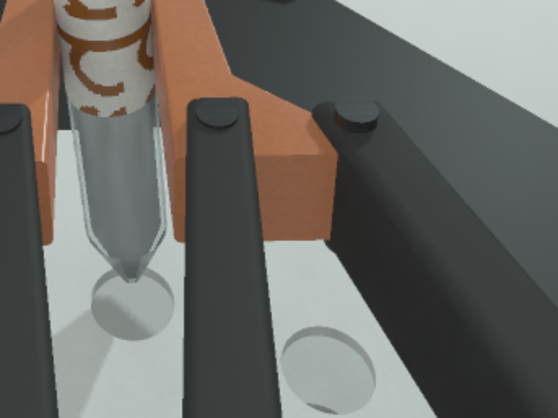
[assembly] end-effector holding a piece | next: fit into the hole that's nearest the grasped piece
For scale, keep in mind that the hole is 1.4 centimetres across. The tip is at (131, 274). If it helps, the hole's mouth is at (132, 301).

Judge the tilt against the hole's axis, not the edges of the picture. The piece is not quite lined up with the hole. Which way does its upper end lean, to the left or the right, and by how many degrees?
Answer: To the left, 3°
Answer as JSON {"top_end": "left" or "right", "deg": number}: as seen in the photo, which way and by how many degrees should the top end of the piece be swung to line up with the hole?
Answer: {"top_end": "right", "deg": 3}
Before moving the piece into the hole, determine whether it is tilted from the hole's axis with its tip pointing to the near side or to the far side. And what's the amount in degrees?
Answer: 1° to the near side
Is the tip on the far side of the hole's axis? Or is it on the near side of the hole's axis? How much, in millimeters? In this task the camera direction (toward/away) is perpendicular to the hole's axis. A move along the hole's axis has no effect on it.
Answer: 3 mm to the far side
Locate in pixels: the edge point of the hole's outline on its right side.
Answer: (174, 301)
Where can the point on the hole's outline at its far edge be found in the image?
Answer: (131, 264)
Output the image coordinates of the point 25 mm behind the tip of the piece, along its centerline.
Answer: (119, 165)
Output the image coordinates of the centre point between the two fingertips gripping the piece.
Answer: (104, 12)
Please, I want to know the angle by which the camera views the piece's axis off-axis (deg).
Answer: 38
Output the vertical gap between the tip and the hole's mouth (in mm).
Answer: 2
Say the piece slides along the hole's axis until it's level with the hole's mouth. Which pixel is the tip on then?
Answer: (131, 282)
